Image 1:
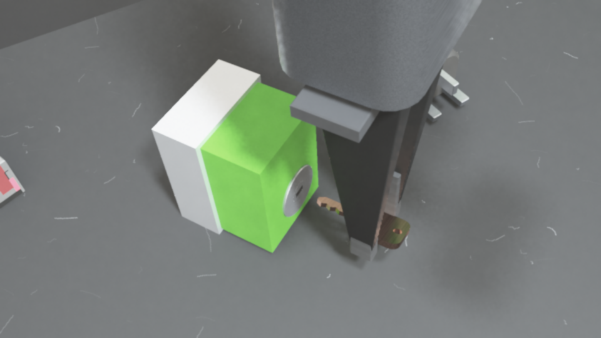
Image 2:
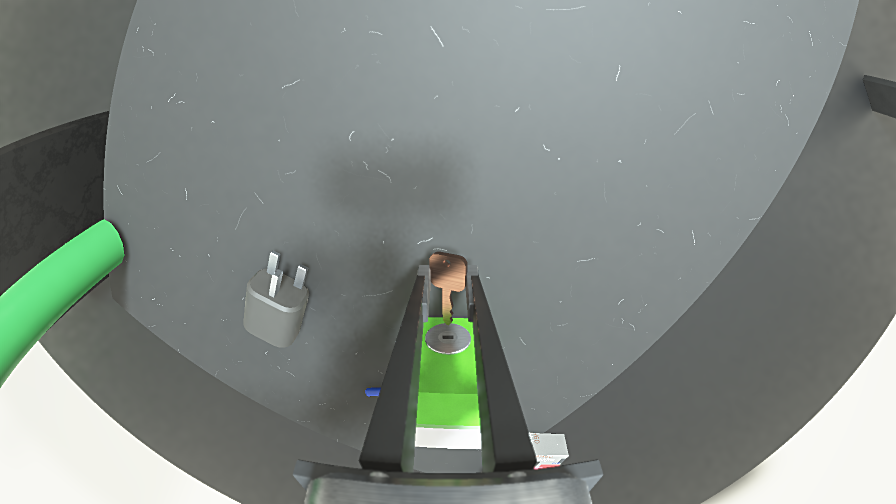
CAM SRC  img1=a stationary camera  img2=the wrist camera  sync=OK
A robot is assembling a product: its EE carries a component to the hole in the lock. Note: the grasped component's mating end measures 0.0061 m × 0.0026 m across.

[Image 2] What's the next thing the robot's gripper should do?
Roll the component 19° anticlockwise, as seen from its back end. Then push it straight in.

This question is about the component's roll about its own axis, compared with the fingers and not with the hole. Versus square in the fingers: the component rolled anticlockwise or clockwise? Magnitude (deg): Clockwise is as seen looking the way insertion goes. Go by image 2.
Unclear from this view: probably between 44° clockwise and 9° clockwise. A closer look or another angle would help.
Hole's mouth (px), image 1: (299, 191)
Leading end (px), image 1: (318, 199)
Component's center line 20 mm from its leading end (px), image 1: (353, 215)
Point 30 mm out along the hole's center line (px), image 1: (351, 214)
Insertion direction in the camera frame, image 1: [-0.86, -0.36, 0.35]
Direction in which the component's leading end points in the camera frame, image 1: [-0.86, -0.36, 0.35]
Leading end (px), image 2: (448, 323)
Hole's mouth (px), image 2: (447, 337)
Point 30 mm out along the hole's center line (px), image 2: (447, 298)
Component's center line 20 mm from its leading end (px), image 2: (448, 297)
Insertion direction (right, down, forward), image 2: [0.00, 0.89, 0.46]
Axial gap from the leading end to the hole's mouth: 11.2 mm
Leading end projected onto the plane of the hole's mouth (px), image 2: (448, 337)
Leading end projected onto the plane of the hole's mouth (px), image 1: (299, 191)
